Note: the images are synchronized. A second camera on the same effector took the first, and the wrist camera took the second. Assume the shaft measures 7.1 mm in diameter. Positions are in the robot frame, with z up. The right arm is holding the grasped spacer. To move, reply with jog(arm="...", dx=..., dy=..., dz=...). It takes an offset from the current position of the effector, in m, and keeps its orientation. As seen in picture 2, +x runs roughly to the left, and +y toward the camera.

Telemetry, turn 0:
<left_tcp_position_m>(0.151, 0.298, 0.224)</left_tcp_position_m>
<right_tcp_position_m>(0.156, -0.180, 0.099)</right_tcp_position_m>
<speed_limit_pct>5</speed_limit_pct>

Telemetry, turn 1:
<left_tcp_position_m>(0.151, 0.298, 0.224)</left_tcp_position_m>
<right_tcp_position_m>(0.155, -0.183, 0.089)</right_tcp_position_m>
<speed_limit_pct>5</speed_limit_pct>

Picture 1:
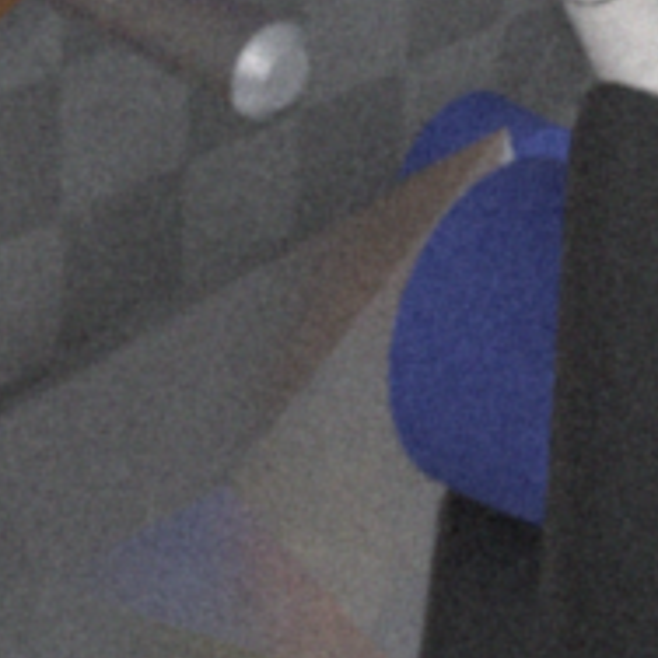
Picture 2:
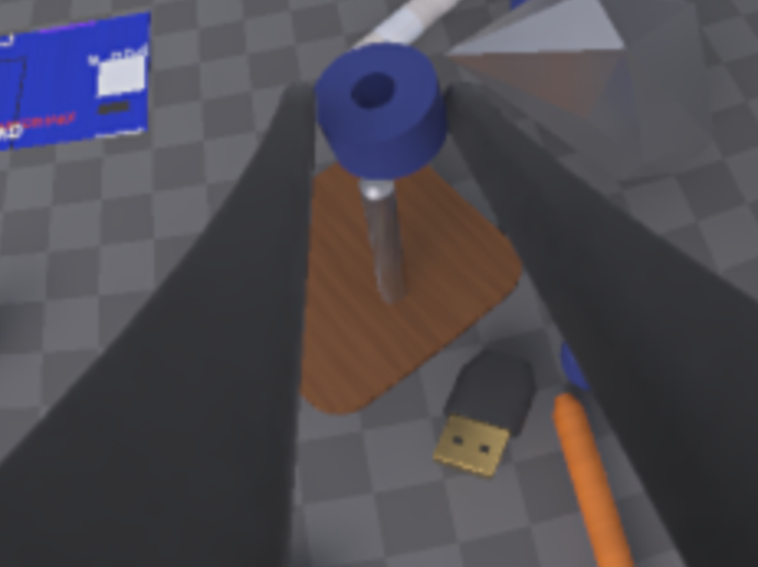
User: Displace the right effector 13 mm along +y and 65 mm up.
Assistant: jog(arm="right", dx=0.000, dy=0.013, dz=0.065)
